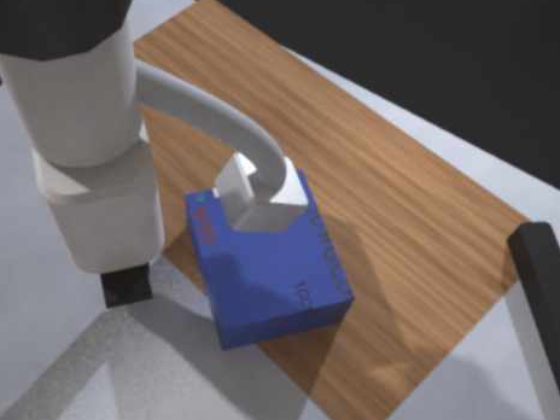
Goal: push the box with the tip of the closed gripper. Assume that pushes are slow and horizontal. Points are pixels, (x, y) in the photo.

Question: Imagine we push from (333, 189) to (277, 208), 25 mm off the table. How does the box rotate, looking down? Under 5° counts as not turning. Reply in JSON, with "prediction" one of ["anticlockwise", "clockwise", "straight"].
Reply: {"prediction": "anticlockwise"}
